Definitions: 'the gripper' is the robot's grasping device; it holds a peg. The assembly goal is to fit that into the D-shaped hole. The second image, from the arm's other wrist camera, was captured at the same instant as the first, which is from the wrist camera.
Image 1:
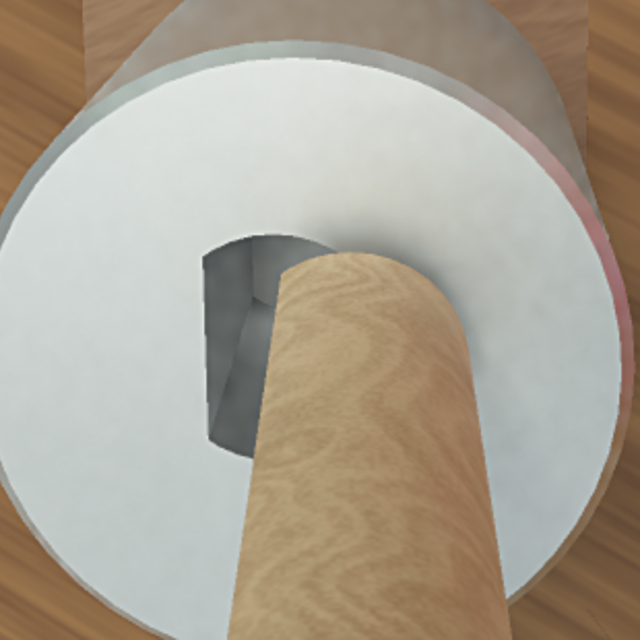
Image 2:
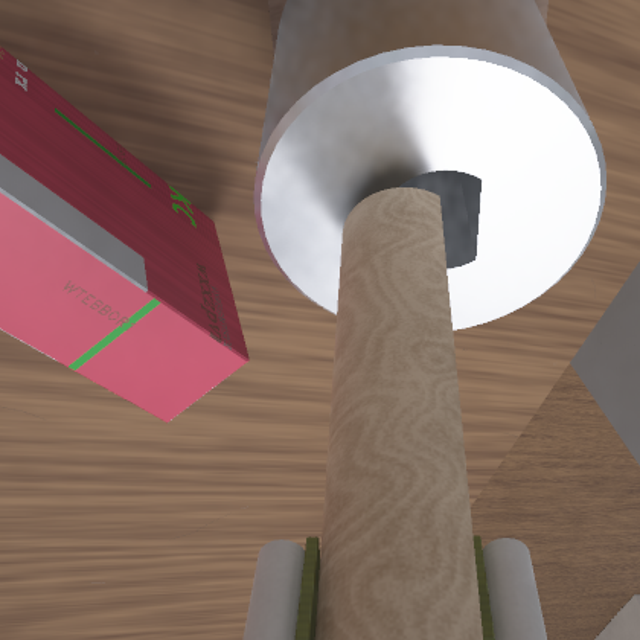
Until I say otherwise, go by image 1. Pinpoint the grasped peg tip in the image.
(351, 365)
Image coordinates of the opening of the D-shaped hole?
(275, 349)
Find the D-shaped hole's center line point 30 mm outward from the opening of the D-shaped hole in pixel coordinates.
(248, 456)
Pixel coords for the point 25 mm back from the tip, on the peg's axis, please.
(348, 461)
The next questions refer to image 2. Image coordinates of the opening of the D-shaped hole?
(442, 222)
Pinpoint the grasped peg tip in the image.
(403, 238)
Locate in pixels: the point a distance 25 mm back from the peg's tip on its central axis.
(405, 314)
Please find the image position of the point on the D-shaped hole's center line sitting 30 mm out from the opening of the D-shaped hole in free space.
(456, 313)
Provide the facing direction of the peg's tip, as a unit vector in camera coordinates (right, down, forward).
[0.00, -0.59, 0.80]
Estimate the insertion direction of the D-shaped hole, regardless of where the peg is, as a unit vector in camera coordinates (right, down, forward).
[-0.04, -0.61, 0.79]
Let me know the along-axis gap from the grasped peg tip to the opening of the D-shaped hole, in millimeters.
5
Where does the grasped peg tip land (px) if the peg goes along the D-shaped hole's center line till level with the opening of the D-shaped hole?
(402, 224)
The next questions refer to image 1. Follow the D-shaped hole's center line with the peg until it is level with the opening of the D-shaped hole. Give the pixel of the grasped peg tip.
(353, 348)
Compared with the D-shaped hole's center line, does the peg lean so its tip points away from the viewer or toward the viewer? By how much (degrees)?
1 deg toward
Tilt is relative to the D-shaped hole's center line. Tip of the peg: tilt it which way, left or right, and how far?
2° to the right
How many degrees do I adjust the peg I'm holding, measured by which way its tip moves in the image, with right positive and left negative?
2°
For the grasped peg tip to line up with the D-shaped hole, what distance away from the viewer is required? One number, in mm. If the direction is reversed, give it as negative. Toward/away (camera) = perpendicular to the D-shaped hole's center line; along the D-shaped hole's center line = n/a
2
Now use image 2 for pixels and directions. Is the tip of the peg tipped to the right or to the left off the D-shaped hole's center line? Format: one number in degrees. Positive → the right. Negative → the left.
2
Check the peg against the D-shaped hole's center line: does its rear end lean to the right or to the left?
left
